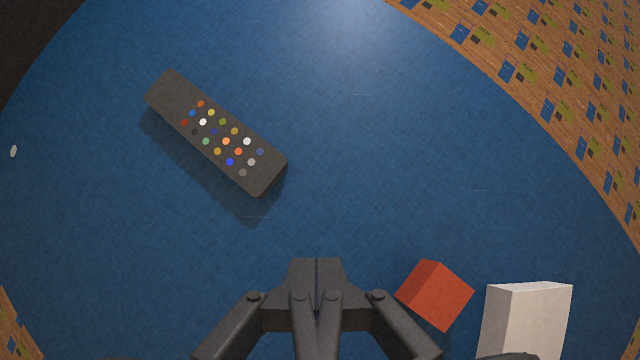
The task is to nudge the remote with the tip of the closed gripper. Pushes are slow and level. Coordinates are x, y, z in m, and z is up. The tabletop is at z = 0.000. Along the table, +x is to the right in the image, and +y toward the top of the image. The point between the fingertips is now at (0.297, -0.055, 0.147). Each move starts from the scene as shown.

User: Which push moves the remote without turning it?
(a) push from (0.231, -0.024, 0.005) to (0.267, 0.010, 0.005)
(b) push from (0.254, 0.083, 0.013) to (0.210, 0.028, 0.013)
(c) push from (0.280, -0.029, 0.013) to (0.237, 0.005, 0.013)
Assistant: (c)
